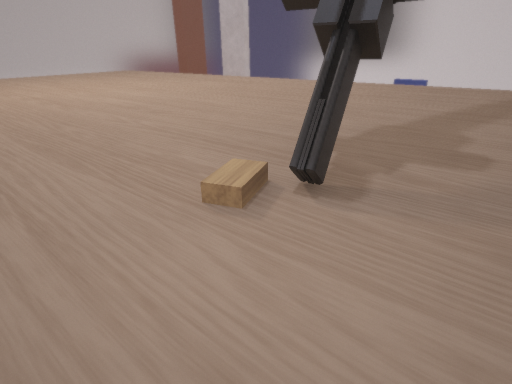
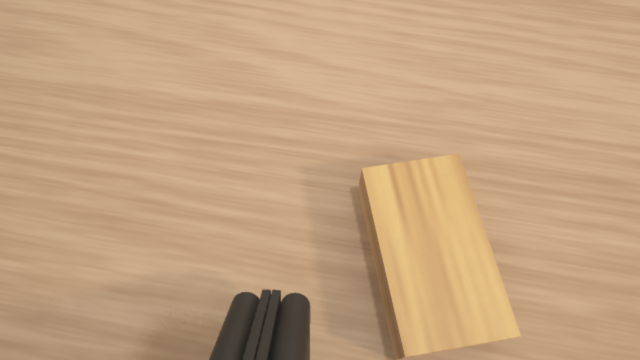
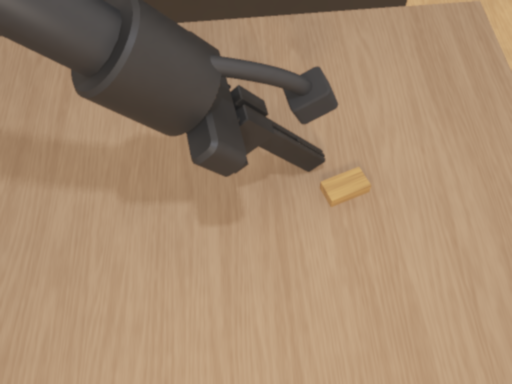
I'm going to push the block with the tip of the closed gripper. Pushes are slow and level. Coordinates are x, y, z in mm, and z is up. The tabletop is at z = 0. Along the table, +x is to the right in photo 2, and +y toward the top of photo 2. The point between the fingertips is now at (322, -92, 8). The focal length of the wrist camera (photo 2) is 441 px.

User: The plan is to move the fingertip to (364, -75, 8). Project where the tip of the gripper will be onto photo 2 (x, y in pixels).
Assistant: (470, 256)

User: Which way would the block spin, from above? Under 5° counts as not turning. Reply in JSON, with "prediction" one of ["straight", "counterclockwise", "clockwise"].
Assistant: {"prediction": "counterclockwise"}
